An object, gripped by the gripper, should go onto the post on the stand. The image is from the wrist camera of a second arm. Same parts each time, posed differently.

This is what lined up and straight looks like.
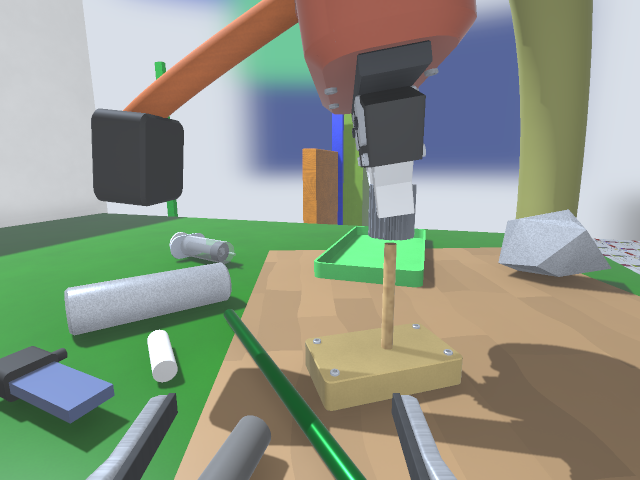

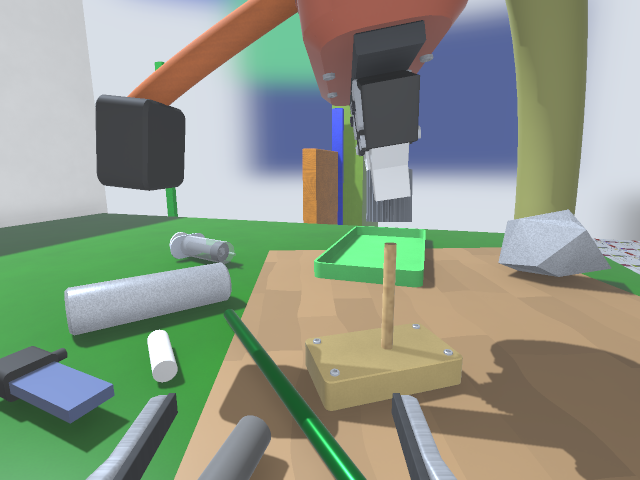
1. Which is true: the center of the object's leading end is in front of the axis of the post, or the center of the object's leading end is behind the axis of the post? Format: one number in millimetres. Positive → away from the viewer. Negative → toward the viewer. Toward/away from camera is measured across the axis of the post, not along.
2
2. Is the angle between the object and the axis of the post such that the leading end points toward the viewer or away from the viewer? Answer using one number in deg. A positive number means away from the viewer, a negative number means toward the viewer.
-8.2
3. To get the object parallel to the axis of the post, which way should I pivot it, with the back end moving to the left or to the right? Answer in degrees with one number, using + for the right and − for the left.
1.4
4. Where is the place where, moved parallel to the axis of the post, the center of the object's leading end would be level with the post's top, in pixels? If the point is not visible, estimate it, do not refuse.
x=388, y=242
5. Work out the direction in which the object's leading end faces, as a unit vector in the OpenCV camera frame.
[0.00, 1.00, 0.04]

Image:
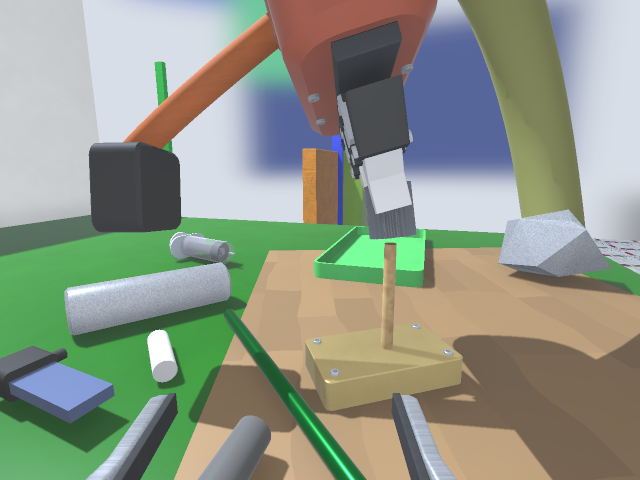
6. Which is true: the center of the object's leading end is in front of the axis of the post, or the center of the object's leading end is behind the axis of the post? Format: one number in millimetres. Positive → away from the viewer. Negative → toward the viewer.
-4
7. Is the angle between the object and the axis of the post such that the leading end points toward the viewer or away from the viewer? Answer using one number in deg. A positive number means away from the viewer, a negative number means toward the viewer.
-7.8
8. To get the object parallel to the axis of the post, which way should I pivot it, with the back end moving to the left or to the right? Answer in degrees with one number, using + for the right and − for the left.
8.2
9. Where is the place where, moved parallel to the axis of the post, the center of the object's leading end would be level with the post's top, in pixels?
x=392, y=245
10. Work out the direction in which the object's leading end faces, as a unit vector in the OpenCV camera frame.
[0.12, 0.99, 0.03]

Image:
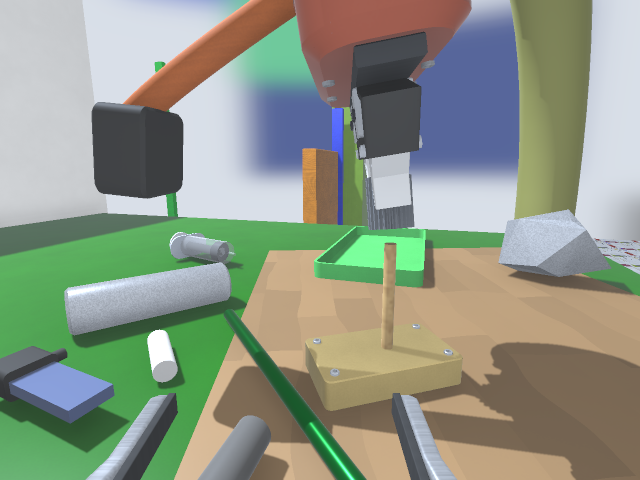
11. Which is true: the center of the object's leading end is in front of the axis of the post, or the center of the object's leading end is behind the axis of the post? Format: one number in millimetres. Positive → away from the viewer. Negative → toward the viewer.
0
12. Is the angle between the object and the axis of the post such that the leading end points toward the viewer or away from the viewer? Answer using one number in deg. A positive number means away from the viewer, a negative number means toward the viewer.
-7.7
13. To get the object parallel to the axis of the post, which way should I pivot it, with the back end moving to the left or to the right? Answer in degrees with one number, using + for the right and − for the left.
5.6
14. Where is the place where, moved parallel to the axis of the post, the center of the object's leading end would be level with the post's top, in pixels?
x=390, y=243
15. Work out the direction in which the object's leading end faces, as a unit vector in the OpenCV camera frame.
[0.07, 1.00, 0.04]

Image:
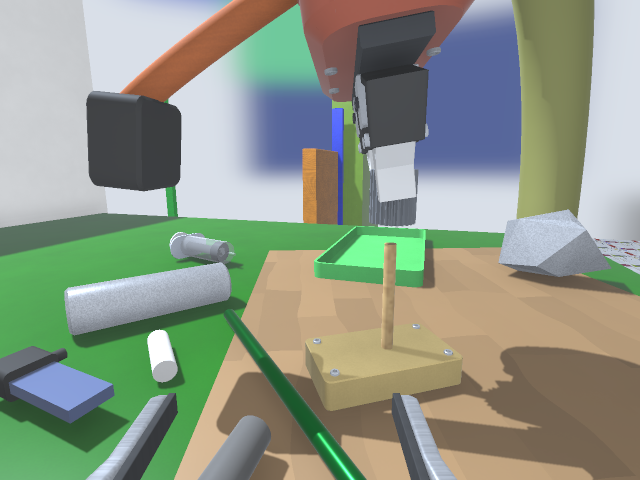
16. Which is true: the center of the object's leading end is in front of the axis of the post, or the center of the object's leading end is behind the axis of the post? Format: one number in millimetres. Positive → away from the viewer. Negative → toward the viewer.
-1
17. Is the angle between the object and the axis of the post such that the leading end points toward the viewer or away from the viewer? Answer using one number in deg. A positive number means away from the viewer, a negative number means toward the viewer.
1.0
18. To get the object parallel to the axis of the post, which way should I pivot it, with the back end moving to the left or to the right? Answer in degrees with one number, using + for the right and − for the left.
-0.3
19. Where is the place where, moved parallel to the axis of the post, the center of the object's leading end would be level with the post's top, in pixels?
x=391, y=244
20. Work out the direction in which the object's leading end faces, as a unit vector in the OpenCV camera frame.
[0.00, 0.98, 0.21]

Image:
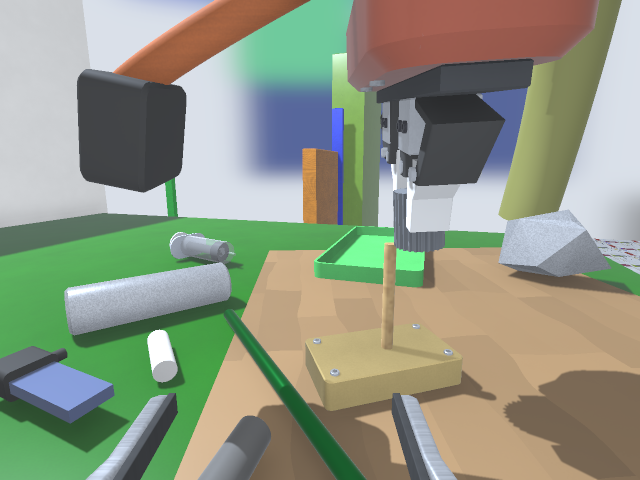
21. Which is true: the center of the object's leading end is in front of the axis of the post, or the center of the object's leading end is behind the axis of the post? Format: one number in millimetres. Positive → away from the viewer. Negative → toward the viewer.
-10
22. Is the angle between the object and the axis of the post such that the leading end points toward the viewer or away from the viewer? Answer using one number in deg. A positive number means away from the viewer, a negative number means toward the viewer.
4.5
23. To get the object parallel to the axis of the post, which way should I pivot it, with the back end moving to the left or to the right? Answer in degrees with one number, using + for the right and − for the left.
3.2
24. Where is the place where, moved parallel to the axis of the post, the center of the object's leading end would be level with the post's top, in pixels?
x=418, y=250
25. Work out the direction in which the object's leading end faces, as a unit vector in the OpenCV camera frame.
[0.08, 0.97, 0.25]

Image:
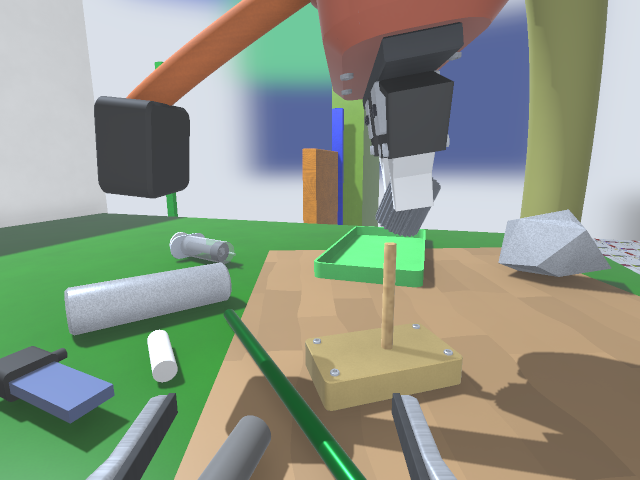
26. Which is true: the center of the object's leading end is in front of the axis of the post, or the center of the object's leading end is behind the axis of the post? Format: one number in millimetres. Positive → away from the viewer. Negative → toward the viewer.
2
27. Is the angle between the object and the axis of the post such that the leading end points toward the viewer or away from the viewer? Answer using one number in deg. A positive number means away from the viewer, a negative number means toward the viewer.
20.4
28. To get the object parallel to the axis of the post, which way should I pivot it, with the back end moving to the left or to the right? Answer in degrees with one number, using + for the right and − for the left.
-19.6
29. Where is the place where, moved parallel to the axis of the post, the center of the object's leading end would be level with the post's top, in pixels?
x=395, y=243
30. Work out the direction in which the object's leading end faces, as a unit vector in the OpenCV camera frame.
[-0.25, 0.79, 0.55]

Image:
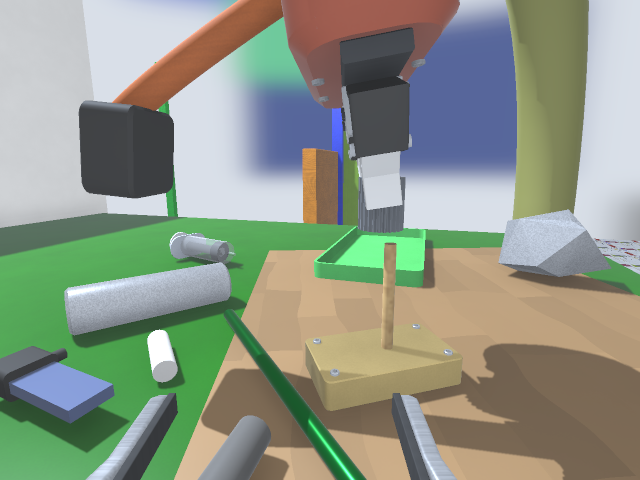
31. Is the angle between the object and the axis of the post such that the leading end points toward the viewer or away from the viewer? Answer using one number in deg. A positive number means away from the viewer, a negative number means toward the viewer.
0.0
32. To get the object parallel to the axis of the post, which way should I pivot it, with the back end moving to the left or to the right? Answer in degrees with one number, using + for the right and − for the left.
0.0
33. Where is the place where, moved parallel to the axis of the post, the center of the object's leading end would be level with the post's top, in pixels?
x=379, y=243
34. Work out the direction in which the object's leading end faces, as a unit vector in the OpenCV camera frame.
[0.00, 0.98, 0.19]
